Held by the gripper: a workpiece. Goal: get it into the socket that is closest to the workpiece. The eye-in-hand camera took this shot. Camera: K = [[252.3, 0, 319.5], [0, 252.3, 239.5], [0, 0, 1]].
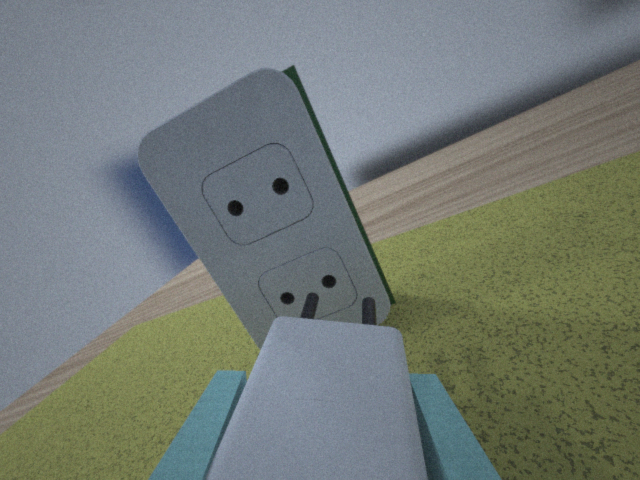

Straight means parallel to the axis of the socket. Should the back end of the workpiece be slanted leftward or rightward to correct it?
It should be slanted rightward.
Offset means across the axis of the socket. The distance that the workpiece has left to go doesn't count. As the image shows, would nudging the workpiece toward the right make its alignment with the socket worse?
Yes
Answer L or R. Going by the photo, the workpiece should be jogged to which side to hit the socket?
L
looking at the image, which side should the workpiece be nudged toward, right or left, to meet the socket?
left
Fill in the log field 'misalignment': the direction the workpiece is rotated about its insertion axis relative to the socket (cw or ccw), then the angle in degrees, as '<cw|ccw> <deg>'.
cw 25
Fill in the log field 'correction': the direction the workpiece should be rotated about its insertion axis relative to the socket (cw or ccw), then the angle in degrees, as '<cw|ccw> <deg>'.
ccw 25
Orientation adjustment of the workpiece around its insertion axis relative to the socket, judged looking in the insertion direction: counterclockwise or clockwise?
counterclockwise
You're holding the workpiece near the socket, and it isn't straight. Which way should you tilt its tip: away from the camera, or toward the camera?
away
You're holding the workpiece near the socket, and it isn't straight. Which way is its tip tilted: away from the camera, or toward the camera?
toward
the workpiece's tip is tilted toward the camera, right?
yes
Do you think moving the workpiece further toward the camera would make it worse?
Yes
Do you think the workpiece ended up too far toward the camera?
Yes
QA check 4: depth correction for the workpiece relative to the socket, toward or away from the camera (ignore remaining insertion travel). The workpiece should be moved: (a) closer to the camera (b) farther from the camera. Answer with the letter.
b
